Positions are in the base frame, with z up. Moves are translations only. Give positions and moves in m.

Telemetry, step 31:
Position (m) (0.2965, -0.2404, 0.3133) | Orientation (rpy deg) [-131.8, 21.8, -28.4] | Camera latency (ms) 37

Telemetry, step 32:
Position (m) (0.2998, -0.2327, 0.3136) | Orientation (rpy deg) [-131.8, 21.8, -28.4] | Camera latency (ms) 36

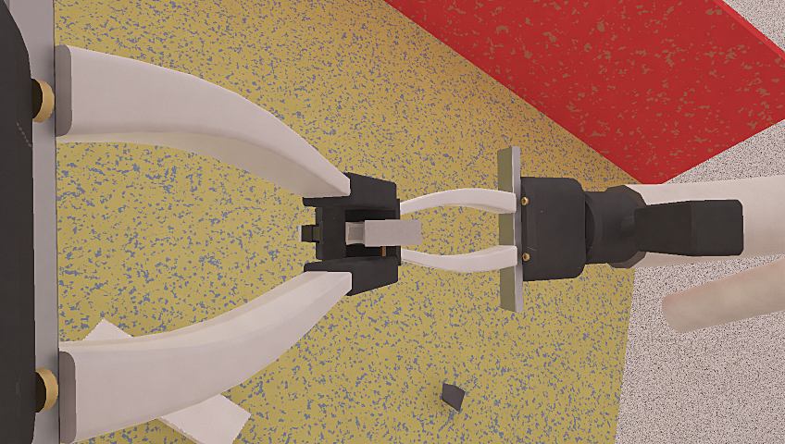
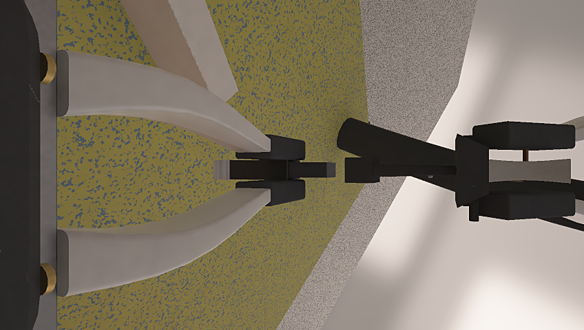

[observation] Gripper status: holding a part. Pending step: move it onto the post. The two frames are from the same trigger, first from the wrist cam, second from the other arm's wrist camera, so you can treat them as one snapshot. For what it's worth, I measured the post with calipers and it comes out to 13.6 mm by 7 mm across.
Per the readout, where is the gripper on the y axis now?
-0.2327
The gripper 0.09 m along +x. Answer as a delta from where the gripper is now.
(0.0900, 0.0000, 0.0000)
